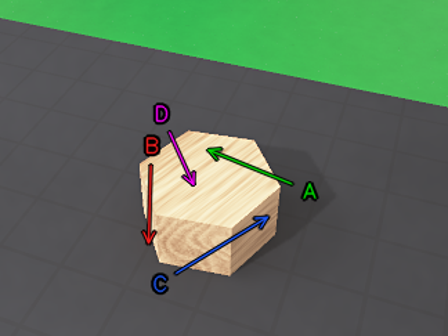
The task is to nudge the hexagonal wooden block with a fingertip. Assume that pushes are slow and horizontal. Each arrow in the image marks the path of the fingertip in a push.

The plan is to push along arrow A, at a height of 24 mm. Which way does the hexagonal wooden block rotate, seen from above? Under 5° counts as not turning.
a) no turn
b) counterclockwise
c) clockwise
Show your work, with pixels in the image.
The push goes from [291, 183] to [208, 150].
In the image, it goes mostly left.
The center of mass is at [208, 199]. Projected to the push's height, it's at [208, 192].
The push's line passes above the center of mass.
Pushing left, above the center of mass, turns it counterclockwise.
Answer: b
